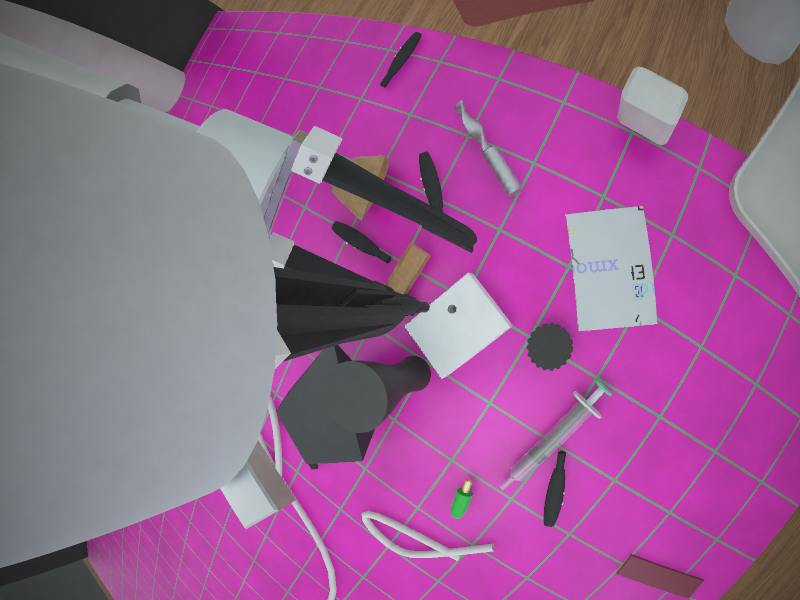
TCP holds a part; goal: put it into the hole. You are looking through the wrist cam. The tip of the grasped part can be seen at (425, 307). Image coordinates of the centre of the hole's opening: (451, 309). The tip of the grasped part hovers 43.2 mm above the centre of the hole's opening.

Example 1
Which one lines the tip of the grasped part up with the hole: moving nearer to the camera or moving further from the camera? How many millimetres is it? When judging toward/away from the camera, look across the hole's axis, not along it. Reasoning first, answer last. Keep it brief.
Tip at (425, 307), hole at (451, 309)
Gap along the axis ≈ 43.2 mm
Pushed straight in, it lands at (448, 306)
Its miss has a component of 3.5 px further from the camera
Scale that way ≈ 1.45 px/mm
Offset = 3.5 / 1.45 = 2.4 mm
So: 2.4 mm nearer

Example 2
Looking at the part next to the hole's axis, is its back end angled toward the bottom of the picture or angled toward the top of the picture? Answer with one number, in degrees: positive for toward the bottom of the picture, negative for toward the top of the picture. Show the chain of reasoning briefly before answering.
Tip at (425, 307)
20 mm back along its center line: (411, 307)
If it were straight, that would be at (411, 307)
The difference has a component of 0.0 px toward the top of the picture
At about 1.96 px/mm, that's 0.0 / 1.96 = 0.0 mm
Its back end leans asin(0.0 / 20) = 0° that way
So: 0
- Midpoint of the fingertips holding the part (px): (387, 310)
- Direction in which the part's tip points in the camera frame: [0.40, 0.02, 0.92]
